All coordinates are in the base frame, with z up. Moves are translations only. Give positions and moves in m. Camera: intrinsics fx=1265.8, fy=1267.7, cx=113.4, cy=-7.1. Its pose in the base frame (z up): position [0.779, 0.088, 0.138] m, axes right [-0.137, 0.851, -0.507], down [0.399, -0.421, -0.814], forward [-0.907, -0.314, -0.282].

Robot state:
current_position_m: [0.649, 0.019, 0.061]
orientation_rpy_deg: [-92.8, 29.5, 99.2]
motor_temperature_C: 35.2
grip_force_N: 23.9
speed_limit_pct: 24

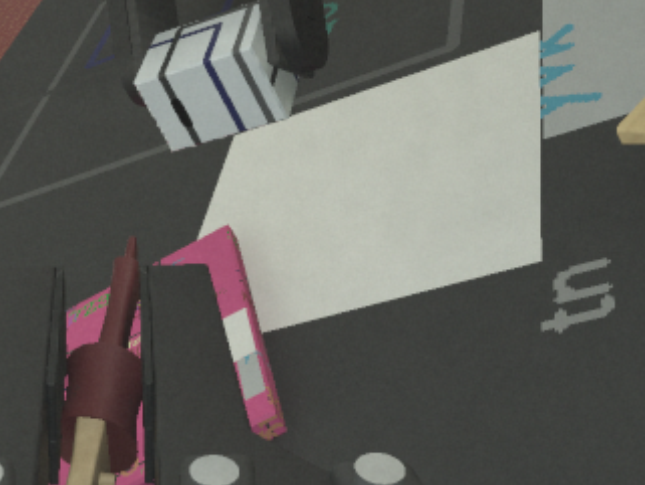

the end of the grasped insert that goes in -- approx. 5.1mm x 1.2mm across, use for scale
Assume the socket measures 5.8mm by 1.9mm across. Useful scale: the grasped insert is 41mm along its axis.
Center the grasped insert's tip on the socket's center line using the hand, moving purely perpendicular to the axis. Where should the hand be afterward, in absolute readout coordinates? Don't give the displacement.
[0.648, 0.015, 0.058]
